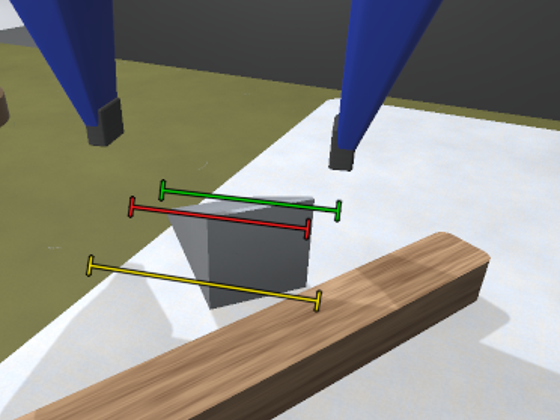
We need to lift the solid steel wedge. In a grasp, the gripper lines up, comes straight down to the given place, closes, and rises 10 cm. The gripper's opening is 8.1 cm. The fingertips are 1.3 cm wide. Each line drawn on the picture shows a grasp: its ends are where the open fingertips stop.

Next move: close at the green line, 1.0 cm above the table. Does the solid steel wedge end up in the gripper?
No.
